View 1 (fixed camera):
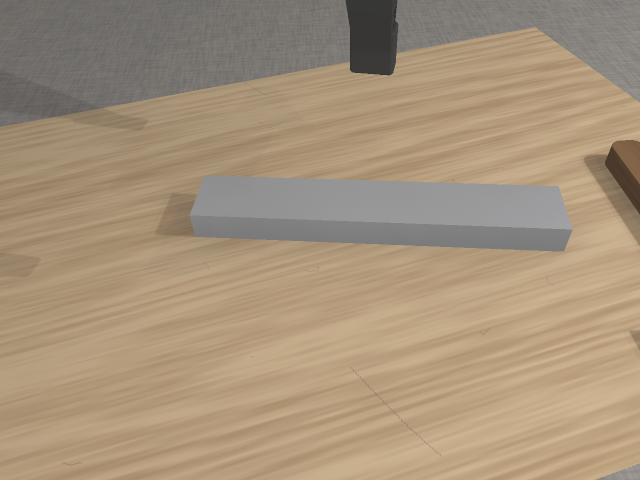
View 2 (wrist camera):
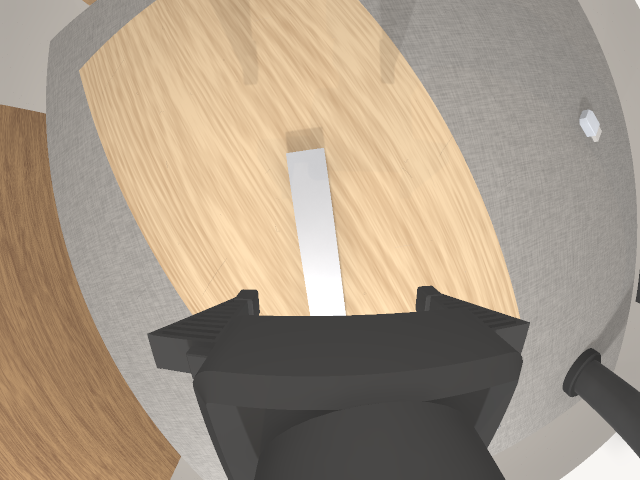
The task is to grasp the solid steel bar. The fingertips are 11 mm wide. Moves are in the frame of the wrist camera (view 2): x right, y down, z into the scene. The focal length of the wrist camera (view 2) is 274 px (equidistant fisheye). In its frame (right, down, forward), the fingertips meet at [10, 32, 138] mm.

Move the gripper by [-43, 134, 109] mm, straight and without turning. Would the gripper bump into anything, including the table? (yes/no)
no
